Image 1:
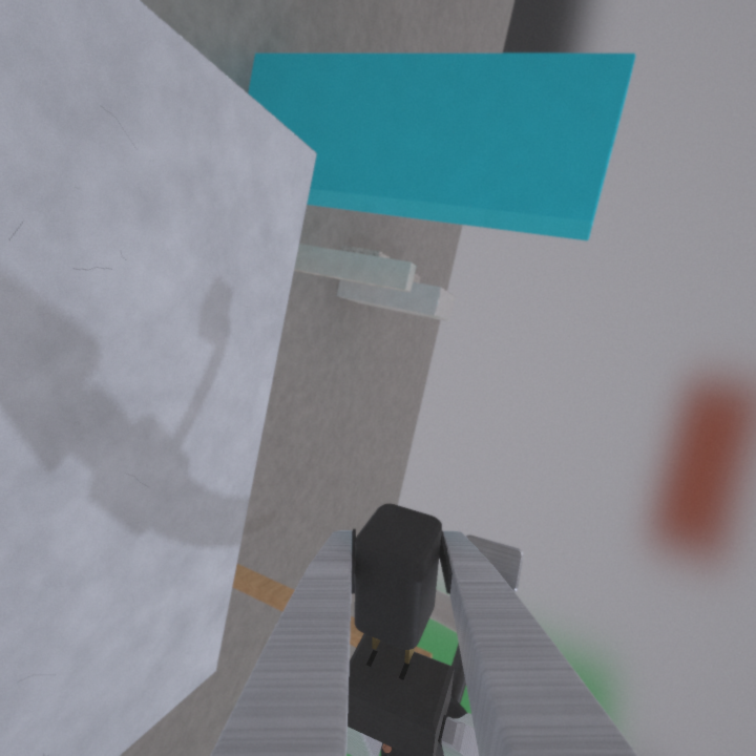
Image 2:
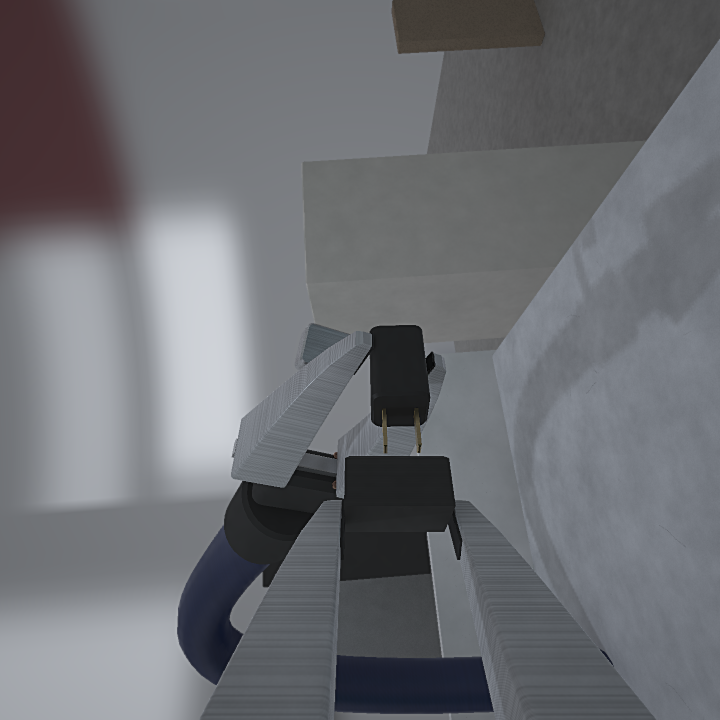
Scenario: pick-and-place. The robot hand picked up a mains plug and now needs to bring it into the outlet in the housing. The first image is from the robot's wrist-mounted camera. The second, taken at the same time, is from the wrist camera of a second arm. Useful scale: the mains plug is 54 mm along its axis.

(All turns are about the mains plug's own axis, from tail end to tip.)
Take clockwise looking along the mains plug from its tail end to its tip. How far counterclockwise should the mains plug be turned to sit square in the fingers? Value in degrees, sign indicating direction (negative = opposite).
26.4
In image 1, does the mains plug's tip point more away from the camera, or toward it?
Away
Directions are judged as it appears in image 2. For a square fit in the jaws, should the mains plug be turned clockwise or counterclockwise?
Clockwise
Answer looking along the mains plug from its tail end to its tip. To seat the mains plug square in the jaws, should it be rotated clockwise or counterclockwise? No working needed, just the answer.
Counterclockwise
